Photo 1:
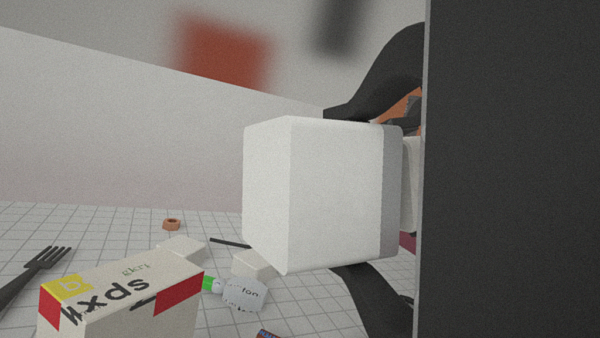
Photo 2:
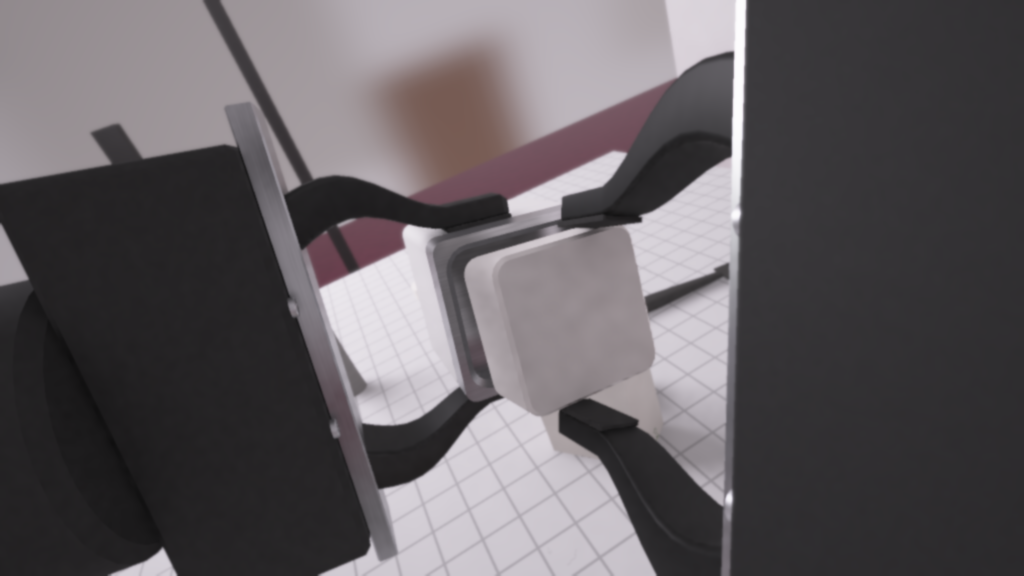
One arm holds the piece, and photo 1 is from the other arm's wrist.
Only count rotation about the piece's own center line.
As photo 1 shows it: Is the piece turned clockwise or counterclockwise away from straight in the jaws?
clockwise
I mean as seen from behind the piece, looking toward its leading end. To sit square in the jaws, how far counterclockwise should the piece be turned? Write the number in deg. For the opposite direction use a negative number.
-16.3
